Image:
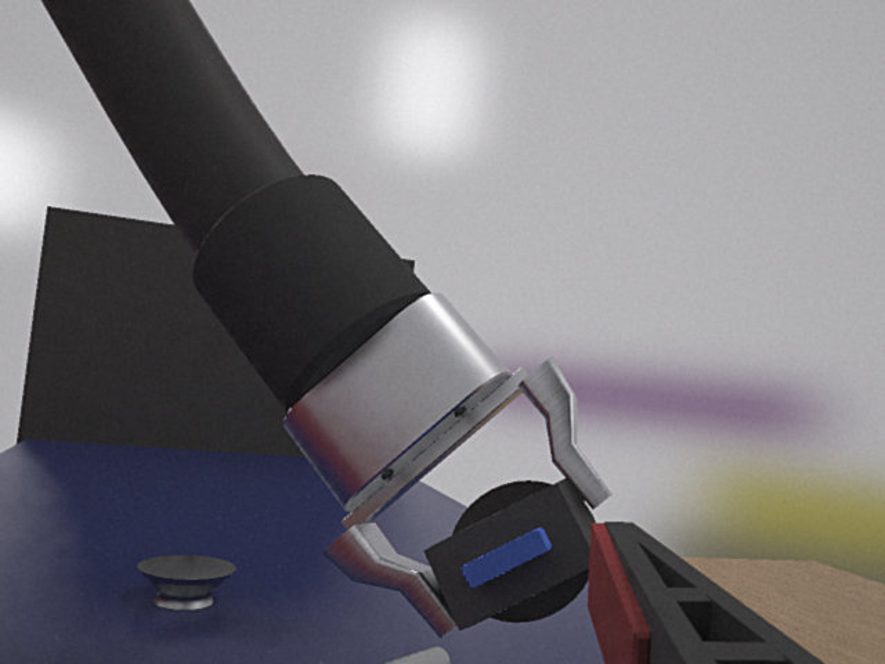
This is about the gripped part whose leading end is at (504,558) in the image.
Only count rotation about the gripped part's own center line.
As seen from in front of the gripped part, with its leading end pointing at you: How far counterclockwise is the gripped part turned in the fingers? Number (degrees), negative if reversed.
-13
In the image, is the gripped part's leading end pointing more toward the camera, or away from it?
Toward
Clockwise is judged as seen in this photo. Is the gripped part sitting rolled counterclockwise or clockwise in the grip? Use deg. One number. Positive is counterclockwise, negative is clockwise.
-13
